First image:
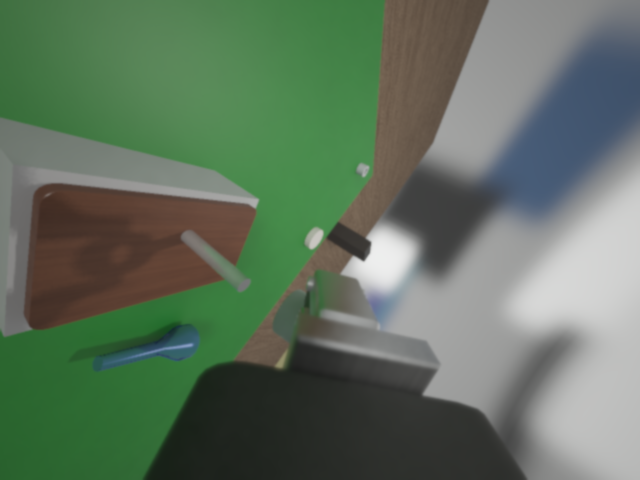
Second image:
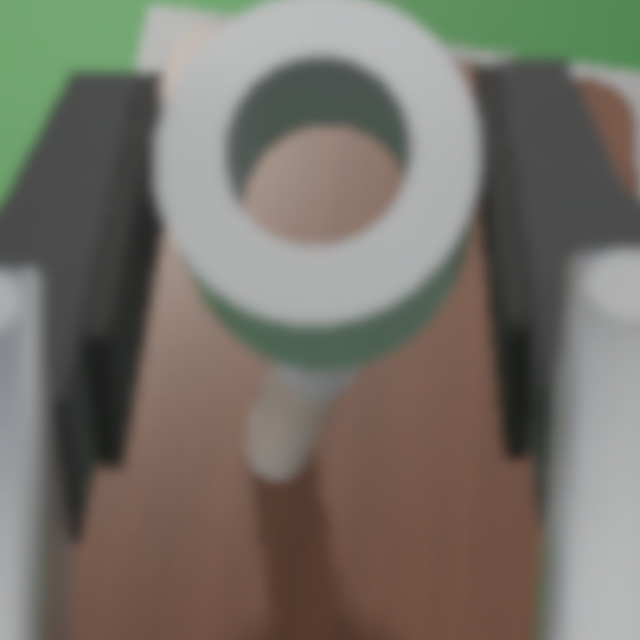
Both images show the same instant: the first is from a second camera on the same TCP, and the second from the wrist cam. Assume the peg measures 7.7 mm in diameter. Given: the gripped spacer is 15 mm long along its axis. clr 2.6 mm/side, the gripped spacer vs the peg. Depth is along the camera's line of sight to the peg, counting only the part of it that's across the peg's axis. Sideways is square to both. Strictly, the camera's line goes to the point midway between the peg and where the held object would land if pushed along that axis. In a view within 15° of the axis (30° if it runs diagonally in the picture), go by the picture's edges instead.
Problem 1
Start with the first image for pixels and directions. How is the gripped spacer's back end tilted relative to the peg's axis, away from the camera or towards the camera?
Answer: Towards
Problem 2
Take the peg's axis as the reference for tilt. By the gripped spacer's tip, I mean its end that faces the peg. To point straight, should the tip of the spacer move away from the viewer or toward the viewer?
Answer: toward
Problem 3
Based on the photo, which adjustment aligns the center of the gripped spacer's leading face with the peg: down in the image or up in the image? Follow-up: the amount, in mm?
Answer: 4 mm down
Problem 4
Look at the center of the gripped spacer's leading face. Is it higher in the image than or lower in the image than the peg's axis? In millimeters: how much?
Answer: 4 mm higher
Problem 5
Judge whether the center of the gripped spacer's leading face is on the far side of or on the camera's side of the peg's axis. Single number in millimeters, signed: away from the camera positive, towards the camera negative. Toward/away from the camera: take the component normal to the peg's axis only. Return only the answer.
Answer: 2
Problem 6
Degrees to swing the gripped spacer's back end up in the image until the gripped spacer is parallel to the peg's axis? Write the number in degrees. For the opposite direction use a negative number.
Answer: -5.6
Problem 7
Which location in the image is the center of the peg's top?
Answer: (244, 285)
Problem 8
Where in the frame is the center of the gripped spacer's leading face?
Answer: (288, 310)
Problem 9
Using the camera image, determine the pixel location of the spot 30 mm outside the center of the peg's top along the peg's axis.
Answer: (289, 325)
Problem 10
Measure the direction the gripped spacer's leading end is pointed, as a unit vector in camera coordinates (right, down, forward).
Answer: [-0.83, -0.39, 0.39]
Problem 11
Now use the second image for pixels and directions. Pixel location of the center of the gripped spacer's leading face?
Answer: (327, 211)
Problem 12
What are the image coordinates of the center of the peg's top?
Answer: (317, 349)
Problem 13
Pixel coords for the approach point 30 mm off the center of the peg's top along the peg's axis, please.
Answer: (355, 257)
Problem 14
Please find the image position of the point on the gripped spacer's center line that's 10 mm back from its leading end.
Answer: (321, 170)
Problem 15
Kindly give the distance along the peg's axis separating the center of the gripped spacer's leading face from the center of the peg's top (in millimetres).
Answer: 25
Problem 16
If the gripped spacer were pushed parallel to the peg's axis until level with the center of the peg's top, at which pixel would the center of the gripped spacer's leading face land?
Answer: (300, 292)
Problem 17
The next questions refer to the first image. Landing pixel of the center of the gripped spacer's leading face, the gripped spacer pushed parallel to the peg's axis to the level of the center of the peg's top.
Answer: (252, 279)
